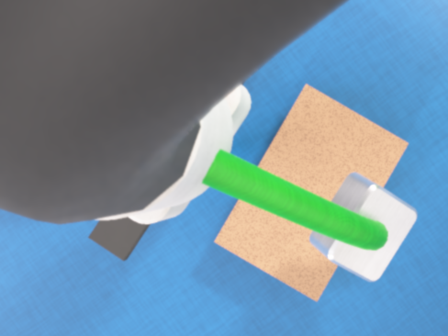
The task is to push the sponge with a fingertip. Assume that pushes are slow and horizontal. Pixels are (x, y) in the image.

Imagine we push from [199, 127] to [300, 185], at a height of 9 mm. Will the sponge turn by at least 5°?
No
